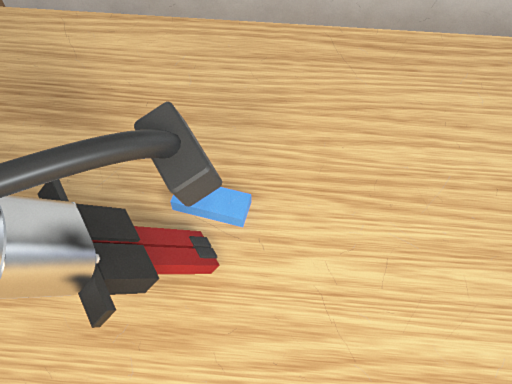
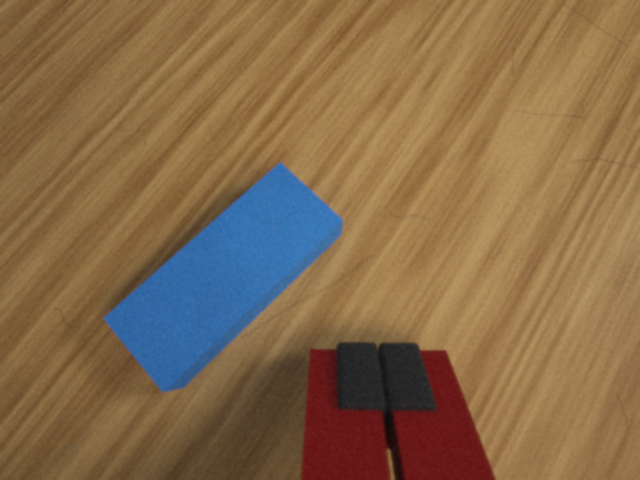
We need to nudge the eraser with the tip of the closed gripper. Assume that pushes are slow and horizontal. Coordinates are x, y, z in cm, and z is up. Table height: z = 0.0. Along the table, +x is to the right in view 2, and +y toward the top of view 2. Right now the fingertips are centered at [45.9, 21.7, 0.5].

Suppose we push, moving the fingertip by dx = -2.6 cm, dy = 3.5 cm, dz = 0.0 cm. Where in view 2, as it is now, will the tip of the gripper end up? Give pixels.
[265, 214]

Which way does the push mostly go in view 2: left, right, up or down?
up

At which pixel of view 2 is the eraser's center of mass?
[232, 272]

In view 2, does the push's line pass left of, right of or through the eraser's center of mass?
Right of it

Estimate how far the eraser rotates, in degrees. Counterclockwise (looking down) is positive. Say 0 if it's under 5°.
45
